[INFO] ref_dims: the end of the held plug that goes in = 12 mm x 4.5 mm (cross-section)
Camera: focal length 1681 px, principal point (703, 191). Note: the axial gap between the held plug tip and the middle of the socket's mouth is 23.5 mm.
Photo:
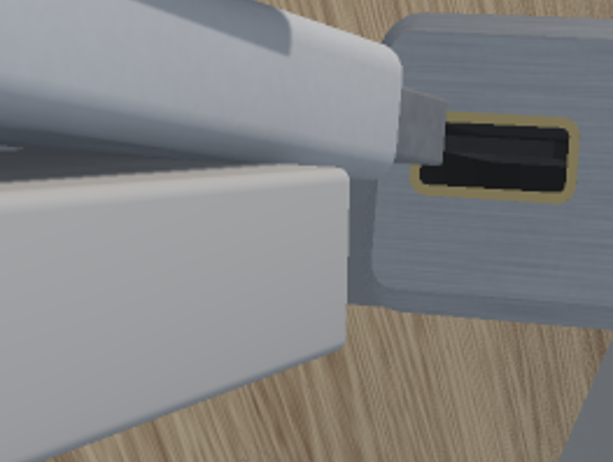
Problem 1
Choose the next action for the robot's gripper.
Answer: It's lined up and straight, so push it straight in.
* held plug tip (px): (364, 128)
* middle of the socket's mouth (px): (493, 156)
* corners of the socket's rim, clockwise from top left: (423, 120), (570, 128), (565, 193), (418, 184)
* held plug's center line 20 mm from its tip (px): (206, 92)
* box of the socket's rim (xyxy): [418, 120, 570, 193]
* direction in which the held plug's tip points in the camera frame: [0.25, 0.07, 0.97]
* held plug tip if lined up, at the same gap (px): (365, 128)
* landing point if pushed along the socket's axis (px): (493, 156)
